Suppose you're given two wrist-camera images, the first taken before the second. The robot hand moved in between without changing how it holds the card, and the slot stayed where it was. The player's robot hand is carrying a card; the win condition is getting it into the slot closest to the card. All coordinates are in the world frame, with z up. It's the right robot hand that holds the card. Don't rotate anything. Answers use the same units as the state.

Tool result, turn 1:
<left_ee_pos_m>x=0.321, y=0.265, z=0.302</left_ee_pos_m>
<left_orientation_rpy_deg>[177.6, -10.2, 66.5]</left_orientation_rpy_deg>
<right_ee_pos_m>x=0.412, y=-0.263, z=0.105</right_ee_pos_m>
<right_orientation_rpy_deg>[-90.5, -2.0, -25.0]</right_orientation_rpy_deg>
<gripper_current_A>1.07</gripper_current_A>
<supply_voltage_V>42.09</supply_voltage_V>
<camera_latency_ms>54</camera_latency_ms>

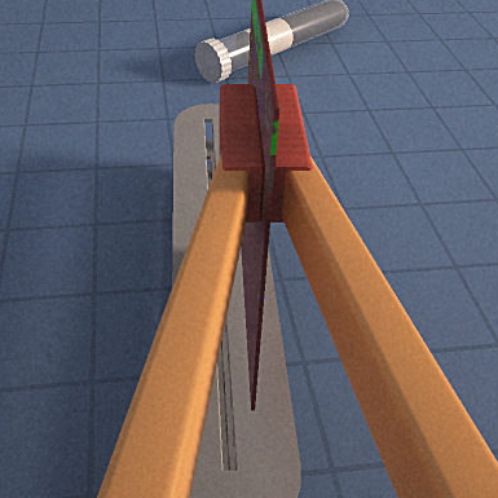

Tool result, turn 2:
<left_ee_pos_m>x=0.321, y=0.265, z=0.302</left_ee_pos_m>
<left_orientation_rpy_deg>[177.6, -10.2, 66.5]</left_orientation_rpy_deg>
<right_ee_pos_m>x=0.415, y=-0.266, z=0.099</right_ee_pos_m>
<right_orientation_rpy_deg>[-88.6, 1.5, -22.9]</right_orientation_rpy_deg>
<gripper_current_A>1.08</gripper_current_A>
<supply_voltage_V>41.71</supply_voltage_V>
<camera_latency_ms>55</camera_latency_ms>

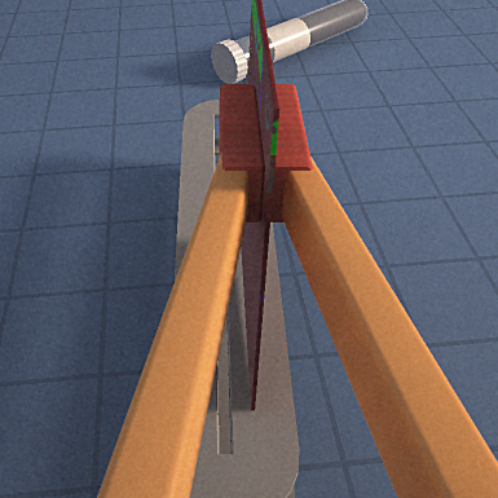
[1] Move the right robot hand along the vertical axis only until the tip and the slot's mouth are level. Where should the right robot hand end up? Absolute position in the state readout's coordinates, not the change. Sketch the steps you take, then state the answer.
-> Now at x=0.415, y=-0.266, z=0.099
Move by x=0.000, y=0.000, z=-0.001
x: 0.415 + 0.000 = 0.415
y: -0.266 + 0.000 = -0.266
z: 0.099 - 0.001 = 0.098
Answer: x=0.415, y=-0.266, z=0.098
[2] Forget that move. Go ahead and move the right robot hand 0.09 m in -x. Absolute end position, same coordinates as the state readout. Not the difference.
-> x=0.325, y=-0.266, z=0.099
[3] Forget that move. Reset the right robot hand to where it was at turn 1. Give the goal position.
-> x=0.412, y=-0.263, z=0.105
